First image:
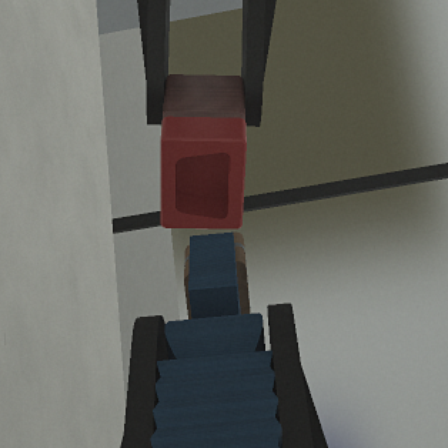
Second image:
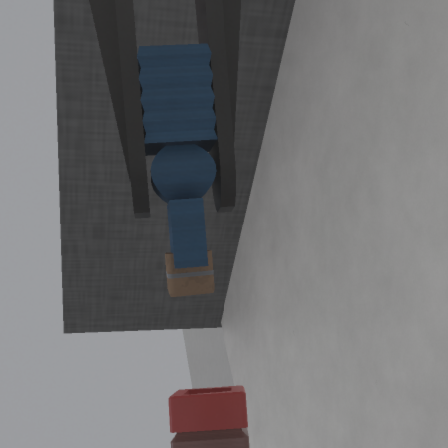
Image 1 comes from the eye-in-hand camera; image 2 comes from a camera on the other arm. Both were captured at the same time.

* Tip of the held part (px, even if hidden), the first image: (217, 272)
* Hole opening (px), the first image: (202, 186)
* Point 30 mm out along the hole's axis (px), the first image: (200, 306)
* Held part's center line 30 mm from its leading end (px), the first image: (220, 400)
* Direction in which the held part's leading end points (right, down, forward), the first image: [-0.05, -0.33, 0.94]
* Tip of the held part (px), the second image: (190, 292)
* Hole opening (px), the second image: (208, 390)
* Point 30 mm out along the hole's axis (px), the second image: (200, 254)
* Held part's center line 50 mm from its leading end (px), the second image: (172, 66)
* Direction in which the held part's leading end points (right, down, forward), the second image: [0.07, 1.00, 0.05]
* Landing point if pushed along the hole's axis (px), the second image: (196, 391)
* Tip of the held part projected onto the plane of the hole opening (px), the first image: (217, 189)
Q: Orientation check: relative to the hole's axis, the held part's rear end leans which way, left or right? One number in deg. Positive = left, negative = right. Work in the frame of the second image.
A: +1
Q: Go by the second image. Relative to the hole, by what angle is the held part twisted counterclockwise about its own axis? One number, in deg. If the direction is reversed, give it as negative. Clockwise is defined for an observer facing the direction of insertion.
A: +7
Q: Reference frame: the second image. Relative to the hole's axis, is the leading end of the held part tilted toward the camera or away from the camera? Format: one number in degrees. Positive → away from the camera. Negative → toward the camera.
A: +10
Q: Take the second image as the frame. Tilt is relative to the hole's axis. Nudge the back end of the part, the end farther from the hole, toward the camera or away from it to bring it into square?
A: Away from it
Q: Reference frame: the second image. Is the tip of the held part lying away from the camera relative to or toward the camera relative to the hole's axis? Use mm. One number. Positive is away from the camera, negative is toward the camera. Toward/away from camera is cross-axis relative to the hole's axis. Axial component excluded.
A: +0.8
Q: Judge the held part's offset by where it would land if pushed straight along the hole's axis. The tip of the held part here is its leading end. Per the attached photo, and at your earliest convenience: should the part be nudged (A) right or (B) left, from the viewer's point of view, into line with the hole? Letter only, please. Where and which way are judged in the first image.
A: B
